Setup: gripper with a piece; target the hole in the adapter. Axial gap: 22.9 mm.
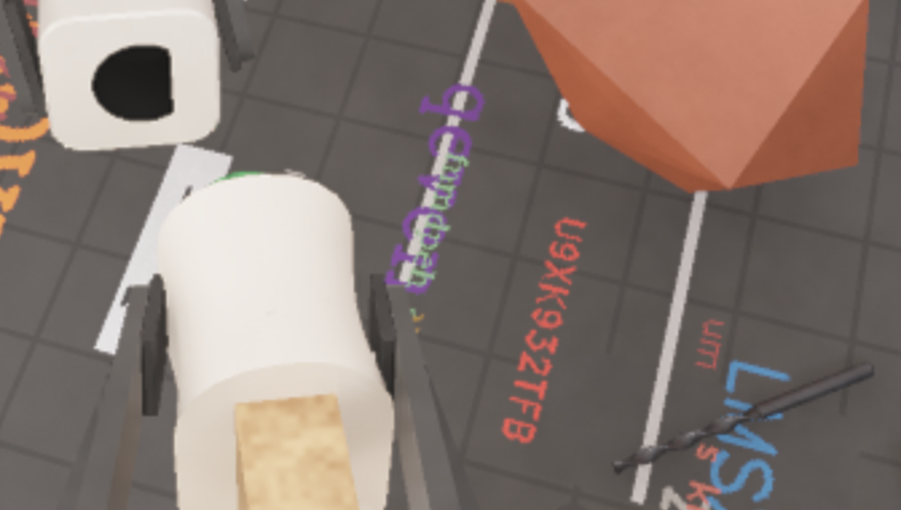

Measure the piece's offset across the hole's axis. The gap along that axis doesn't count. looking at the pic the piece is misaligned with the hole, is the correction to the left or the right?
to the left
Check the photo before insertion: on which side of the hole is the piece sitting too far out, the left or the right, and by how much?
The right, 11.6 mm
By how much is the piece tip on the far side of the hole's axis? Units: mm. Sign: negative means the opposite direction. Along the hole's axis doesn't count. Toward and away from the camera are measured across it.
4.1
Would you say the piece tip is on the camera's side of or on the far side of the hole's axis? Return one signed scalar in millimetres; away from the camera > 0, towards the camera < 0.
4.1
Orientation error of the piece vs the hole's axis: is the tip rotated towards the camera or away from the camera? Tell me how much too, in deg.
0 degrees
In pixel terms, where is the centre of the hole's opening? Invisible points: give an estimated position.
(142,84)
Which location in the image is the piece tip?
(243,208)
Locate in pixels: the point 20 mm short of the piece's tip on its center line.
(261,324)
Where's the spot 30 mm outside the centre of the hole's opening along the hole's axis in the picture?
(156,236)
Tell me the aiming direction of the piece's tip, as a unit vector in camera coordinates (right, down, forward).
[-0.14, -0.68, 0.72]
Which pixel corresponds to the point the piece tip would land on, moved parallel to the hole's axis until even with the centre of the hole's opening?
(226,96)
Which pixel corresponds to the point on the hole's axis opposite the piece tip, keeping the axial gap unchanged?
(153,197)
